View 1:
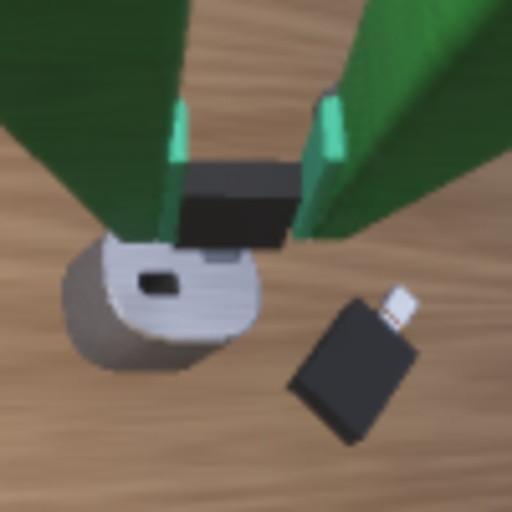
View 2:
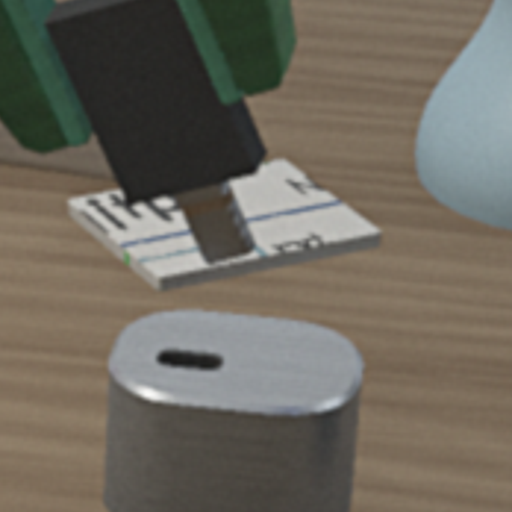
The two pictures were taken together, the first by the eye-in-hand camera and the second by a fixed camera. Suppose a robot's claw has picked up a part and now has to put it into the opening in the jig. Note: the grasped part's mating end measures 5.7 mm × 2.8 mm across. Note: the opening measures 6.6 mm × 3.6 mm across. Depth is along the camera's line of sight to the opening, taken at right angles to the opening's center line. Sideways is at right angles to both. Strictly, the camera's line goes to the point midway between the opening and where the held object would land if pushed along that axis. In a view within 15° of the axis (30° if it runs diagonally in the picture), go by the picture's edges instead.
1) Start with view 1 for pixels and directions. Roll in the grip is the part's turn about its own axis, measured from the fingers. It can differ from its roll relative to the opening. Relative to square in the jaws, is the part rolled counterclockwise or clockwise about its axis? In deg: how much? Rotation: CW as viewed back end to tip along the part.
Clockwise, 2°
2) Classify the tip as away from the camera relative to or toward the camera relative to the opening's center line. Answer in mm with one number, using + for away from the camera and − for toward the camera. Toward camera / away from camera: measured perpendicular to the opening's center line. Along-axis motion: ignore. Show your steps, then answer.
View 1: tip at [221, 254], opening at [159, 283]
View 2: tip at [230, 254], opening at [189, 359]
Let g be the gap along the axis, d the offset away from view 1's camera, and s the offset downward in view 1
s ≈ 2.1 mm
In view 1 it looks 9.6 mm out along the axis: 0.56 g + 0.83 d - 0.01 s = 9.6
In view 2 it looks 11.2 mm out along the axis: 0.89 g + 0.22 d - 0.41 s = 11.2
Solving: g = 12.8 mm, d = 2.9 mm
Answer: 2.9
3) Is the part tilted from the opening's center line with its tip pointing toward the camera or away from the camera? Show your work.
Tip at [221, 254]
30 mm back along its center line: [240, 181]
If it were straight, that would be at [336, 167]
The difference has a component of 68.6 px toward the camera
At about 6.08 px/mm, that's 68.6 / 6.08 = 11.3 mm
Its back end leans asin(11.3 / 30) = 22° that way, so its tip points away from the camera
Answer: Away
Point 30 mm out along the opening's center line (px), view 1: [259, 205]
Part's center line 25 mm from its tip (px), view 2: [138, 46]
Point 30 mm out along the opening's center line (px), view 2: [204, 98]
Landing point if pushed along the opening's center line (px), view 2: [223, 363]
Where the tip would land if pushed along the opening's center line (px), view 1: [180, 285]
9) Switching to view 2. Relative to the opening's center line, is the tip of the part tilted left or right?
Right
